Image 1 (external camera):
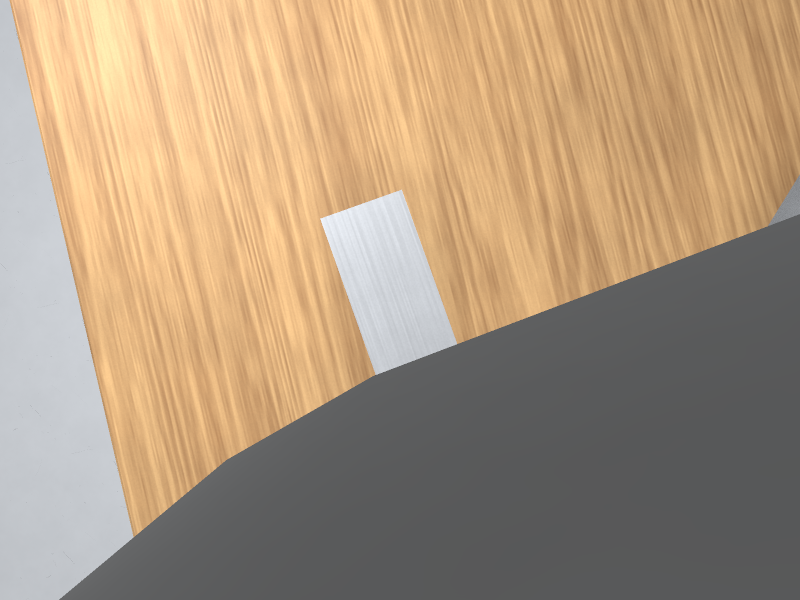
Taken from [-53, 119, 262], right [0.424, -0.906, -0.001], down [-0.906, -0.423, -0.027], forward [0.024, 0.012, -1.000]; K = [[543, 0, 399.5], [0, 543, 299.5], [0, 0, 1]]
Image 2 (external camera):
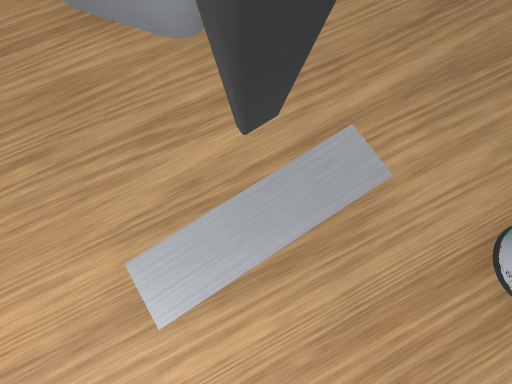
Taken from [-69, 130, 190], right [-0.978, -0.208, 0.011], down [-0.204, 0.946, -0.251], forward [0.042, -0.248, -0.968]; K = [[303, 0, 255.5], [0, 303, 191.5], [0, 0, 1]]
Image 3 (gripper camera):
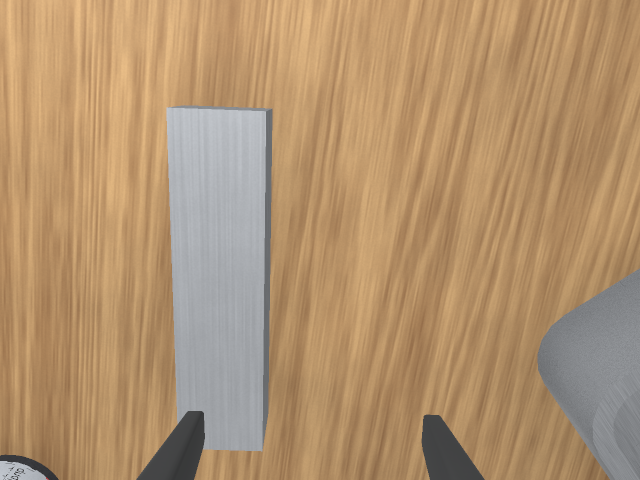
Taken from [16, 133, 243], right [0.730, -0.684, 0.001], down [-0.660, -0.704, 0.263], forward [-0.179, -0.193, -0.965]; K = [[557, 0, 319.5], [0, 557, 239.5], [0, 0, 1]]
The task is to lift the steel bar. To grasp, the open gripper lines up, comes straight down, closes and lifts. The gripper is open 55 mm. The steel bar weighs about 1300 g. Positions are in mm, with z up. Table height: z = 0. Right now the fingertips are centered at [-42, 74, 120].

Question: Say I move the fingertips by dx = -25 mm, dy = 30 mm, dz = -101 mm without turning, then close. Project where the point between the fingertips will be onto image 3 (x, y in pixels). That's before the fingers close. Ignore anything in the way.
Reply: [224, 277]

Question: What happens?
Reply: It's held firmly, and lifts cleanly.

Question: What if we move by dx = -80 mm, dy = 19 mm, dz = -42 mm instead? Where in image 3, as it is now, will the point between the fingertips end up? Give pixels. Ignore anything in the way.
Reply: [107, 460]

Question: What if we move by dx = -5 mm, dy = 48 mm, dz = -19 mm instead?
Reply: [180, 282]
